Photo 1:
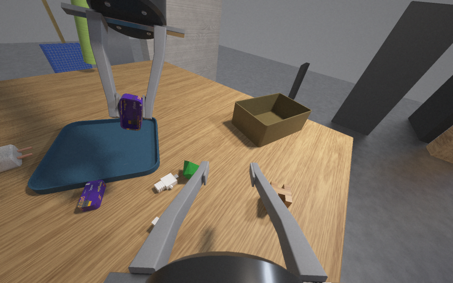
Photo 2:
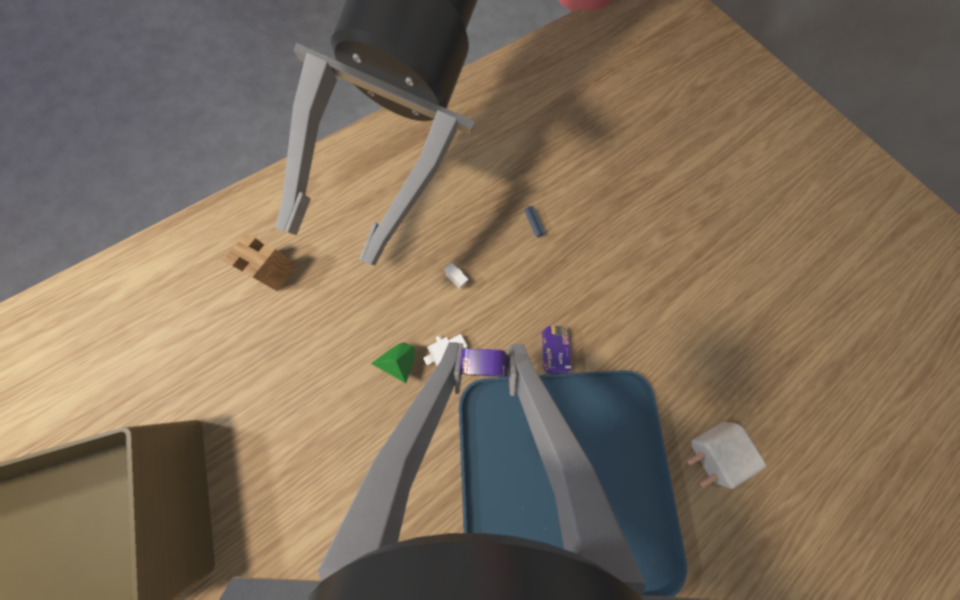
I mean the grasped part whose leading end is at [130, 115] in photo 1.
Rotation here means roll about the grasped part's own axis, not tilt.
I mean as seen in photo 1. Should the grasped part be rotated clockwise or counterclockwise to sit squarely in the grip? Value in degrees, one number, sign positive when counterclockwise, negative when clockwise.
8
